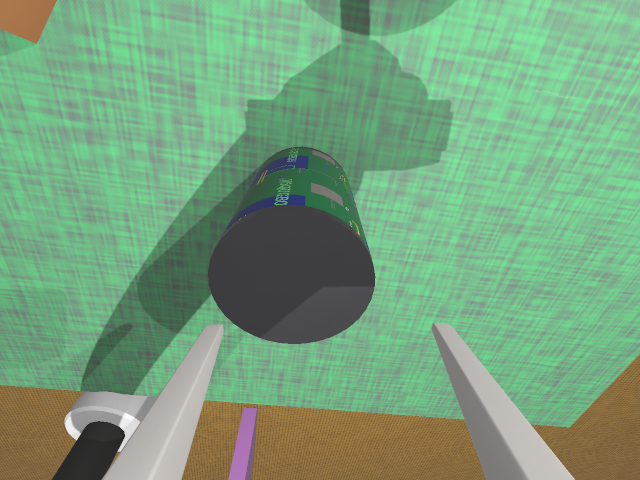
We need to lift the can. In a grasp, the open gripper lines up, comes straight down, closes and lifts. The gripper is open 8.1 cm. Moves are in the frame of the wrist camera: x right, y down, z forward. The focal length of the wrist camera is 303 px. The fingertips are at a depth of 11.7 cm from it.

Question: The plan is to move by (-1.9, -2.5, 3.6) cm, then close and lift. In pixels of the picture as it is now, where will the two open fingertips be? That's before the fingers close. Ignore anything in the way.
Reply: (208, 258) and (368, 257)

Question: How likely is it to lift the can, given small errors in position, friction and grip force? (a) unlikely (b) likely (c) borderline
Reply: c
